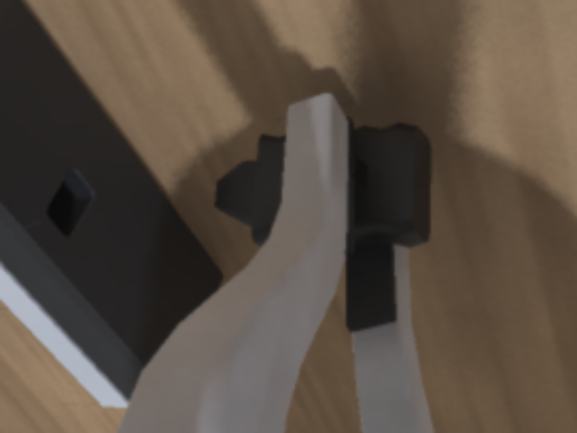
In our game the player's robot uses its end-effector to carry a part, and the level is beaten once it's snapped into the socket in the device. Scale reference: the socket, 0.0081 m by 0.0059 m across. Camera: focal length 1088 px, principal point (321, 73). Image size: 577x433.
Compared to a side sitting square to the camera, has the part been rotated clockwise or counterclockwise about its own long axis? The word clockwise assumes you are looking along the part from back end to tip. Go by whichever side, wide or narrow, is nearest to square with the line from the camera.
Clockwise
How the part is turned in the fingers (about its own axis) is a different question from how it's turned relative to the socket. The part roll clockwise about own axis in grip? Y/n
No
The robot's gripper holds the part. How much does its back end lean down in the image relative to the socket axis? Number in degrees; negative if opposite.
-1
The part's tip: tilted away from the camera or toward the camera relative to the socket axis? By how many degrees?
8 deg toward
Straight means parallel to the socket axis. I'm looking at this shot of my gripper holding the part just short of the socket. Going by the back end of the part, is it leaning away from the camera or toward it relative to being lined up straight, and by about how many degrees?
Away from the camera, 8°
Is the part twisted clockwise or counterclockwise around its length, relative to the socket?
Counterclockwise
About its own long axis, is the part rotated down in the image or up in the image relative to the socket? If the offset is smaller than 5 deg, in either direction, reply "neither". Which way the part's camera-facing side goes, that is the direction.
Down
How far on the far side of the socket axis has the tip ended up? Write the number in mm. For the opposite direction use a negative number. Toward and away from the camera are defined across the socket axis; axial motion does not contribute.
3.9
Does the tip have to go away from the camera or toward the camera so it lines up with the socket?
Toward
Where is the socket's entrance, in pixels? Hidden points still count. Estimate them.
(71, 203)
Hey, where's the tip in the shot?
(220, 196)
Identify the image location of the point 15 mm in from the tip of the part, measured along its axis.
(326, 189)
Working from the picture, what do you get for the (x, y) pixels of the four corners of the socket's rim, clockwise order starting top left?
(73, 167), (95, 194), (69, 239), (46, 212)
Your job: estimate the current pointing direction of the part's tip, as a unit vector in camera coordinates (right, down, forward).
[-0.93, 0.10, 0.36]
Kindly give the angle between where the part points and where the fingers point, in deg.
79
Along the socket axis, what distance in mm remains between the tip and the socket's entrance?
22.4 mm
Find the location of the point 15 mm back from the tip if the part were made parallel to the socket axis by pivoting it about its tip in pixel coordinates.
(318, 191)
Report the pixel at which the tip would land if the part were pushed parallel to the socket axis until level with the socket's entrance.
(90, 202)
